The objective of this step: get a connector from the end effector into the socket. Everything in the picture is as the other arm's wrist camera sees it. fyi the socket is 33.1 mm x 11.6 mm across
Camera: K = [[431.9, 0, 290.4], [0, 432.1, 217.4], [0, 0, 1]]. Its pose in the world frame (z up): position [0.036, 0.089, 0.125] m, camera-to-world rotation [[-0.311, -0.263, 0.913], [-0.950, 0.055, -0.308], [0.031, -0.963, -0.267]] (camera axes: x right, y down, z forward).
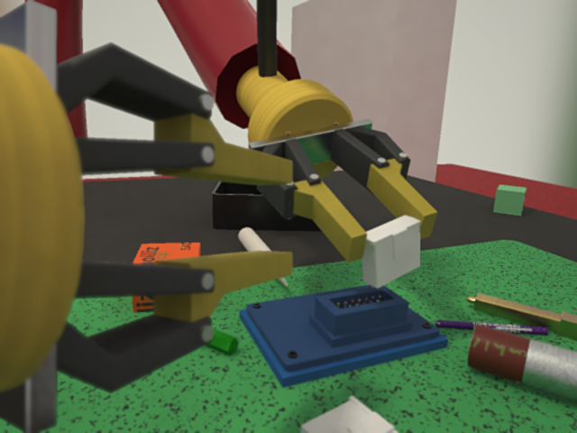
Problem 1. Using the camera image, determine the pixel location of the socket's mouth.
(361, 298)
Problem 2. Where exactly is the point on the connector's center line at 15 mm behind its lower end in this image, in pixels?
(391, 248)
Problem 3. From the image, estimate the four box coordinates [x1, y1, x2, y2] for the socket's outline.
[328, 289, 395, 308]
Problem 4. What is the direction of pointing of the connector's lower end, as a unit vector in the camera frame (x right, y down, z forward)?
[0.12, 0.92, 0.37]
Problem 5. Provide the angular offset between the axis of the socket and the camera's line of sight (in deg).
64.6
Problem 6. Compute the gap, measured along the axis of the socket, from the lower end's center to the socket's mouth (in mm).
11
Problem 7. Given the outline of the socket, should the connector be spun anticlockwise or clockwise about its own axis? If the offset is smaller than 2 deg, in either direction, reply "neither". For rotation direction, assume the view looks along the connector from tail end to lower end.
Clockwise
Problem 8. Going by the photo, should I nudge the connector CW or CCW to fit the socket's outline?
Nudge it 11.1° CW.
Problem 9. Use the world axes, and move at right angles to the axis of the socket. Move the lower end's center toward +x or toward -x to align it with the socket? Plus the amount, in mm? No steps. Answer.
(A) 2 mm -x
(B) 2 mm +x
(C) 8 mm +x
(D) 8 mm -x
A
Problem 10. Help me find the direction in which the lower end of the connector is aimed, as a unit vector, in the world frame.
[0.06, -0.18, -0.98]
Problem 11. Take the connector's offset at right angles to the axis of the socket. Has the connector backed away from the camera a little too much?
Yes
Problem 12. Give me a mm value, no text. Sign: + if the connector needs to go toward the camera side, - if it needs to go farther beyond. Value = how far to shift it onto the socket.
11
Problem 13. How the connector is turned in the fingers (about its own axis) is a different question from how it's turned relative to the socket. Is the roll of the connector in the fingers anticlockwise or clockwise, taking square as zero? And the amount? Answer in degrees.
11.1 deg anticlockwise
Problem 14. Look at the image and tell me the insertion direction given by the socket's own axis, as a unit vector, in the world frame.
[0.00, 0.00, -1.00]
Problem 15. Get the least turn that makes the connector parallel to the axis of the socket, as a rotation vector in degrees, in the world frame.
[10, 3, 0]
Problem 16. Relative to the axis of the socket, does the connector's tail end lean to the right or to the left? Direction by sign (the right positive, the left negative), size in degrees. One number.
-6.9
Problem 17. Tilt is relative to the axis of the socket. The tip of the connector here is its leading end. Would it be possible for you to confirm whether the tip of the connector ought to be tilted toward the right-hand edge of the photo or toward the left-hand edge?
It ought to be tilted toward the left-hand edge.
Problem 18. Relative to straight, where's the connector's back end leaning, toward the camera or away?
It's leaning toward the camera.
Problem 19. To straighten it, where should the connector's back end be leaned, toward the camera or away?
It should be leaned away from the camera.
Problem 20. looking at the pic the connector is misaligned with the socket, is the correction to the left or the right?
to the left
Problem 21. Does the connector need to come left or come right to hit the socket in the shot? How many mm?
Left, 14 mm
